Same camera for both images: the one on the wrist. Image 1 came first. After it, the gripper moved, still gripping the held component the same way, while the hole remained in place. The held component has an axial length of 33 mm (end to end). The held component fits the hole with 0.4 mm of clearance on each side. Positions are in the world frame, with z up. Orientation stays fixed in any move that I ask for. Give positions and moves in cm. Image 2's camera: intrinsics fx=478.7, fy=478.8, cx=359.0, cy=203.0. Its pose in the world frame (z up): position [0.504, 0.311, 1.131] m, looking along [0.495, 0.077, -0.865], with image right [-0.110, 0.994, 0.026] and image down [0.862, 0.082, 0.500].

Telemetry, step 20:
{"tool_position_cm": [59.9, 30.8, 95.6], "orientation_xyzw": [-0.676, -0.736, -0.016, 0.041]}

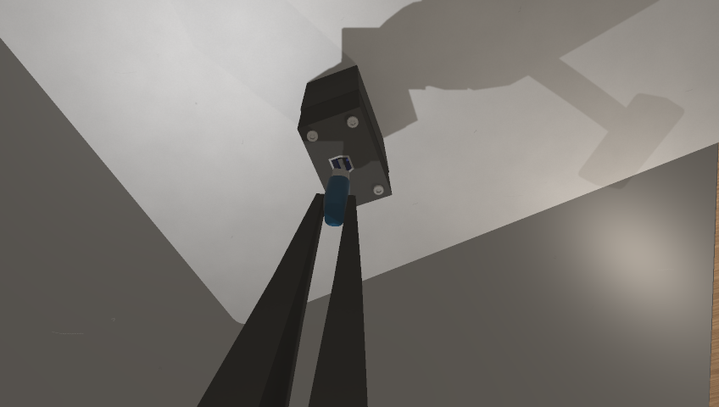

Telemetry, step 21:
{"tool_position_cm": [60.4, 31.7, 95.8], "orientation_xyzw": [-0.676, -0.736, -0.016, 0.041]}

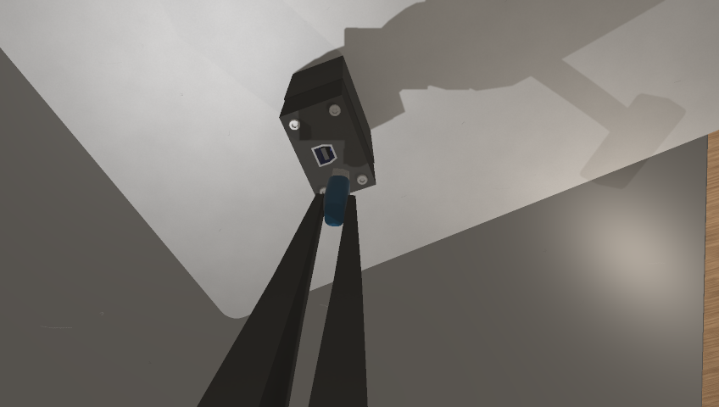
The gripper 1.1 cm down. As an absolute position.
[60.4, 31.7, 94.7]
